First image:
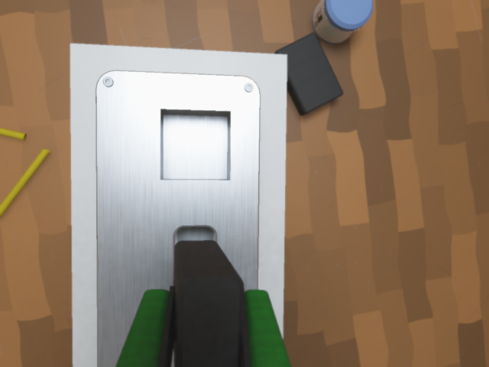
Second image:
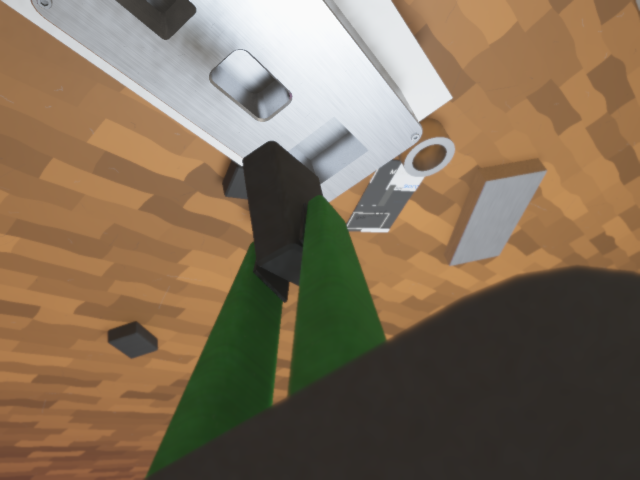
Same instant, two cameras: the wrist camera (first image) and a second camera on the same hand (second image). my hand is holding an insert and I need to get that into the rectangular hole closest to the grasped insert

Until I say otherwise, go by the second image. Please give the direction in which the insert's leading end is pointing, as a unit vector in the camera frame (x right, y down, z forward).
[-0.19, -0.82, 0.54]
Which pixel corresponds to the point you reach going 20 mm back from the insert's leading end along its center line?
[290, 212]
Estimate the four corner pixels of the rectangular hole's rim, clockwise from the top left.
[207, 77], [240, 47], [294, 98], [262, 123]
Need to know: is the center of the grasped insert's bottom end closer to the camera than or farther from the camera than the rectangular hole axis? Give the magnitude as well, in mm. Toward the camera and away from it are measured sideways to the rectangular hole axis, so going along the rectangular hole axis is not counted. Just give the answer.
4 mm farther
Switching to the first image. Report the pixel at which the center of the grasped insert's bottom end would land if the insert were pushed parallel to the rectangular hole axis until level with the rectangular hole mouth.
[195, 254]
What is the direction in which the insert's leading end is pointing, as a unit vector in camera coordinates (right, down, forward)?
[-0.21, -0.04, 0.98]
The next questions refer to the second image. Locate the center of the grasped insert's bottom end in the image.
[281, 168]
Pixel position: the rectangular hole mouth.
[252, 88]
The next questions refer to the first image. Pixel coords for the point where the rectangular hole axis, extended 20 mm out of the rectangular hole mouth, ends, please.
[195, 276]
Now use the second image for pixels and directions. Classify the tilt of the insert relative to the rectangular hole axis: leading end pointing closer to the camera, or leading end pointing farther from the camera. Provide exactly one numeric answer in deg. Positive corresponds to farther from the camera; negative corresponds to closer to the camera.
-2.0
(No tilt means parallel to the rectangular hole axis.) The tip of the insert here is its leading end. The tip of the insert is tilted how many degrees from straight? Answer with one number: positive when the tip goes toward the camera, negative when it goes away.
+2.0°
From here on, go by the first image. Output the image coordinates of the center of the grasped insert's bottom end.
[195, 283]
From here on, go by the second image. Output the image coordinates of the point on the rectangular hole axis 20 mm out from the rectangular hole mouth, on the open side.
[261, 120]
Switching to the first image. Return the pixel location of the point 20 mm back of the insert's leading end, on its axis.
[201, 305]
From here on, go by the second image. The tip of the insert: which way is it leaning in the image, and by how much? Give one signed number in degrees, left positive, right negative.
-3.7°
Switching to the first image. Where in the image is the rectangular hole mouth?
[195, 263]
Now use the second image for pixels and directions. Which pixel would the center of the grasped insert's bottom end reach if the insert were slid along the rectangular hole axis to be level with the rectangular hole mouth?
[259, 94]
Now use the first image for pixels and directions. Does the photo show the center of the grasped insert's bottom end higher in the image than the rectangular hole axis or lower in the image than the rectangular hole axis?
Higher
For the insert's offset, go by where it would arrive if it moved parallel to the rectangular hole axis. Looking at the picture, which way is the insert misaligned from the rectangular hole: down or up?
Up
